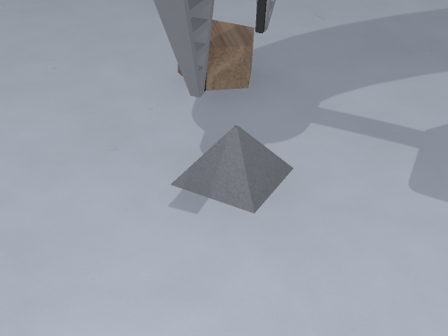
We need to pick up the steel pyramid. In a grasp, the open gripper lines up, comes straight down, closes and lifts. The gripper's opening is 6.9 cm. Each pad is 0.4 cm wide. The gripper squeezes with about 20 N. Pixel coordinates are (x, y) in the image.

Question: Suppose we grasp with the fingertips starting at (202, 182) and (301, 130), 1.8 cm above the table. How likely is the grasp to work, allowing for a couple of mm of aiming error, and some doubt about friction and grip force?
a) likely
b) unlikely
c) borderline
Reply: b
